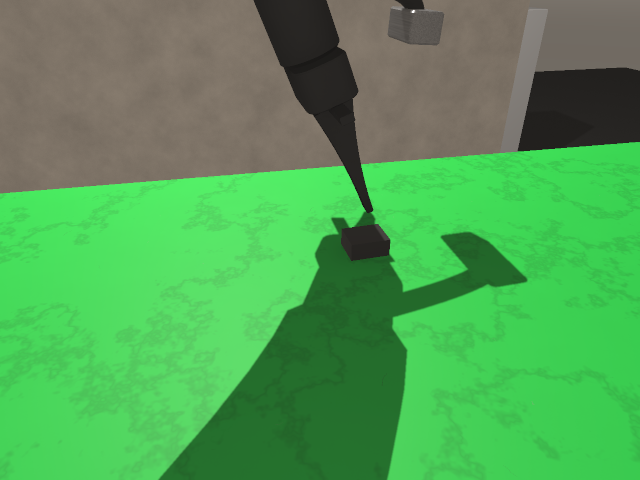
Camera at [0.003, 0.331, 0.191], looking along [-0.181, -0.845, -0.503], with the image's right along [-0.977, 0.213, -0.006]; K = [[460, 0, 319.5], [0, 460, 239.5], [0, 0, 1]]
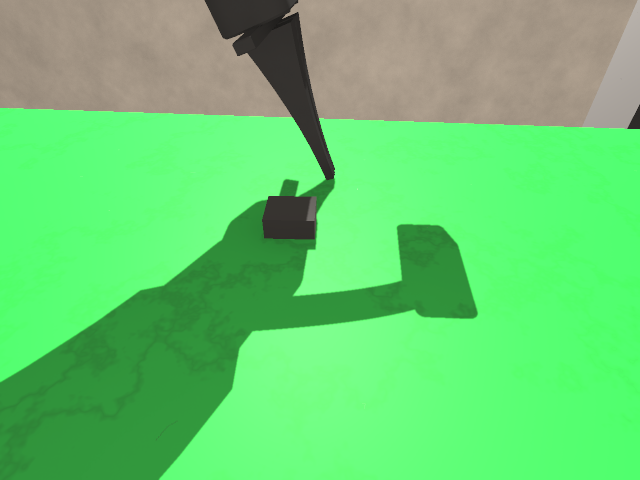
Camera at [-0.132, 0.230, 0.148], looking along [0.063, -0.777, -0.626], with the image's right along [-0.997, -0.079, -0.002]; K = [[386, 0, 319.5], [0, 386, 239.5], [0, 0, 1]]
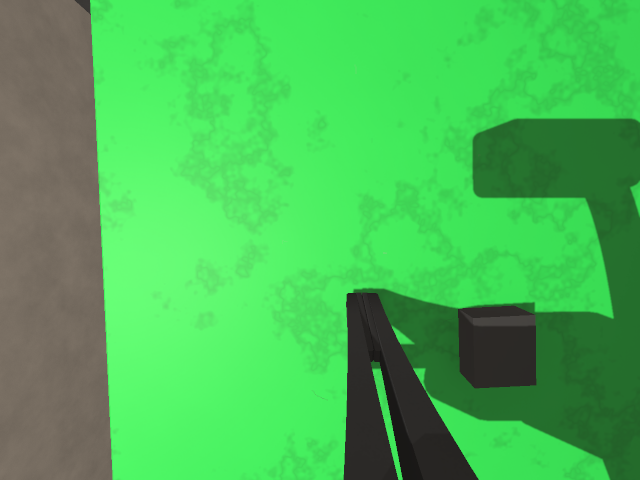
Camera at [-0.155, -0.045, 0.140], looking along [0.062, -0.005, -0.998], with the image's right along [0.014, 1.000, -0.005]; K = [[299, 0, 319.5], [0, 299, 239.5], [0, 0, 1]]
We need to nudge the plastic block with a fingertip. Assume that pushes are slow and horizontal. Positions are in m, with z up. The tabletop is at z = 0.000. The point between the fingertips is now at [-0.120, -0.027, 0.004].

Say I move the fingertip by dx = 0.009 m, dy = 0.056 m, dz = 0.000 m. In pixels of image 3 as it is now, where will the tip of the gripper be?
[483, 315]

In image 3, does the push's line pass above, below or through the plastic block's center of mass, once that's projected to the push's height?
Above it

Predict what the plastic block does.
It slides, and turns clockwise by about 25° (seen from above).

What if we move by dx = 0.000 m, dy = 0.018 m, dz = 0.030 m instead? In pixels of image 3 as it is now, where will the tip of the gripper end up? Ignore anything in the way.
[422, 317]

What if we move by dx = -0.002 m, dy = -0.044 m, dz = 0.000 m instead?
[266, 295]

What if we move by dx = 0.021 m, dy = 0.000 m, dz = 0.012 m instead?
[365, 353]
